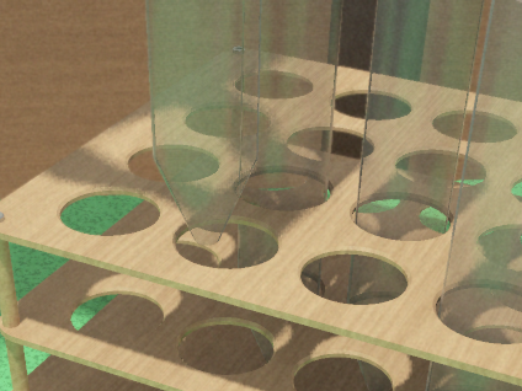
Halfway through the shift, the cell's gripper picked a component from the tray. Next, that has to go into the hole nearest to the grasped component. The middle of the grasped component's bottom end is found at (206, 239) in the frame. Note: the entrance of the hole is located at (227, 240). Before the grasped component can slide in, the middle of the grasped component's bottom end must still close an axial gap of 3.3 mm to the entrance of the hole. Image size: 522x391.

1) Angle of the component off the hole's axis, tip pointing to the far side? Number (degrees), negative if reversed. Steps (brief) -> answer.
If it were straight, the component would be seen about 62° from end-on
It's seen about 61° from end-on
Its rear end leans 62 - 61 = 1° to the near side, so its tip points to the far side
Answer: +1
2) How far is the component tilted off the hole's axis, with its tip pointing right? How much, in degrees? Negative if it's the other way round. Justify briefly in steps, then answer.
Tip at (206, 239)
50 mm back along its center line: (204, 43)
If it were straight, that would be at (206, 43)
The difference has a component of 2.2 px left
At about 4.37 px/mm, that's 2.2 / 4.37 = 0.5 mm
Its rear end leans asin(0.5 / 50) = 1° that way, so its tip points right
Answer: +1
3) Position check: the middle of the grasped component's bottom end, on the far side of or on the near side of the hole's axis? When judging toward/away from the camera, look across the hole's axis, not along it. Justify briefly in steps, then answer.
Tip at (206, 239), hole at (227, 240)
Gap along the axis ≈ 3.3 mm
Pushed straight in, it lands at (206, 250)
Its miss has a component of 9.7 px to the near side
Scale that way ≈ 1.86 px/mm
Offset = 9.7 / 1.86 = 5.2 mm
Answer: Near side
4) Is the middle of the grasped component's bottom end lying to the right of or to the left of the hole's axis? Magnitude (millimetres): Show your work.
Tip at (206, 239), hole at (227, 240)
Gap along the axis ≈ 3.3 mm
Pushed straight in, it lands at (206, 250)
Its miss has a component of 20.5 px left
Scale that way ≈ 3.77 px/mm
Offset = 20.5 / 3.77 = 5.4 mm
Answer: 5.4 mm left
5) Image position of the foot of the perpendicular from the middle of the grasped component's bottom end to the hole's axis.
(227, 229)
